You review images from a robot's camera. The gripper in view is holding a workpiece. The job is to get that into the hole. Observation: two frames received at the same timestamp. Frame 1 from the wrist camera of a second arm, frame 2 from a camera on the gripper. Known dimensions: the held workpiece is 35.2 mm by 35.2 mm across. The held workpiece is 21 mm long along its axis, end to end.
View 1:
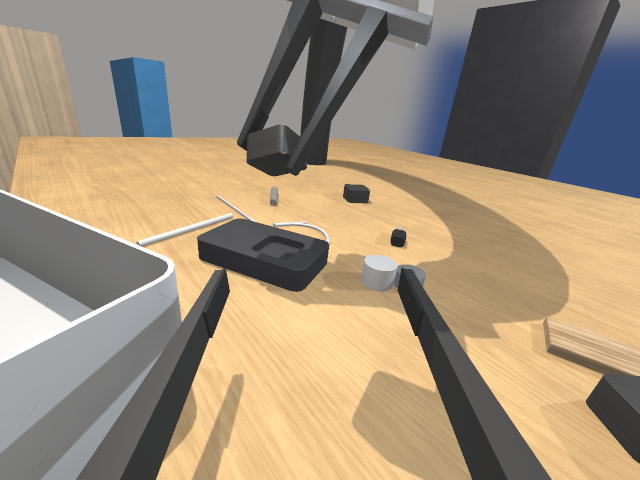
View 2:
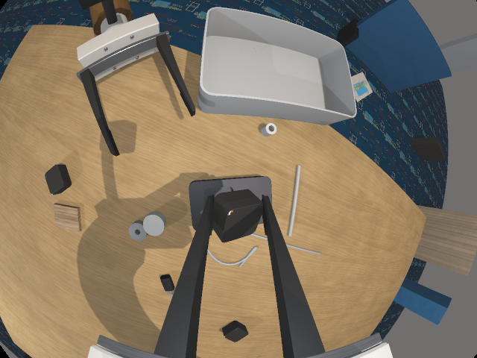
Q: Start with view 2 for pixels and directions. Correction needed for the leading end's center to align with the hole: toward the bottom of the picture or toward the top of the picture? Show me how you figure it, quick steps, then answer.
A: Leading end at (230, 207), hole at (219, 202)
Gap along the axis ≈ 71.8 mm
Pushed straight in, it lands at (218, 195)
Its miss has a component of 6.5 px toward the top of the picture
Scale that way ≈ 0.8 px/mm
Offset = 6.5 / 0.8 = 8.1 mm
Final answer: Down

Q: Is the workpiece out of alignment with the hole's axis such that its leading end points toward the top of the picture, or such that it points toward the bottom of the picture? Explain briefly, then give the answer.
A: Leading end at (230, 207)
20 mm back along its center line: (242, 223)
If it were straight, that would be at (235, 213)
The difference has a component of 11.4 px toward the bottom of the picture
At about 1.25 px/mm, that's 11.4 / 1.25 = 9.1 mm
Its tail end leans asin(9.1 / 20) = 27° that way, so its leading end points toward the top of the picture
Final answer: Up

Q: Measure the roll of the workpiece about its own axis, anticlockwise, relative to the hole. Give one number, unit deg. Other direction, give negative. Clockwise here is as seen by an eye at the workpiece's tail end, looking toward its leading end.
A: -5

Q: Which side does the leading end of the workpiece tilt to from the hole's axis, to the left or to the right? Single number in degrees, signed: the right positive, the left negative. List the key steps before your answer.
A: Leading end at (230, 207)
20 mm back along its center line: (242, 223)
If it were straight, that would be at (235, 213)
The difference has a component of 8.5 px to the right
At about 1.27 px/mm, that's 8.5 / 1.27 = 6.7 mm
Its tail end leans asin(6.7 / 20) = 20° that way, so its leading end points to the left
Final answer: -20
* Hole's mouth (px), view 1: (278, 246)
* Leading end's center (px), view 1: (277, 165)
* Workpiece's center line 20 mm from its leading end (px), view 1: (277, 140)
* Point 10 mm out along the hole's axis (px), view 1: (279, 236)
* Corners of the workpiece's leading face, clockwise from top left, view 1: (243, 161), (283, 151), (309, 169), (272, 177)
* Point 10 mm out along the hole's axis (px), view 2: (220, 203)
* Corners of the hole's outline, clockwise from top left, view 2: (203, 188), (233, 186), (235, 215), (206, 218)
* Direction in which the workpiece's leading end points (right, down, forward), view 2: [-0.54, -0.49, 0.69]
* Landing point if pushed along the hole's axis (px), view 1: (274, 250)
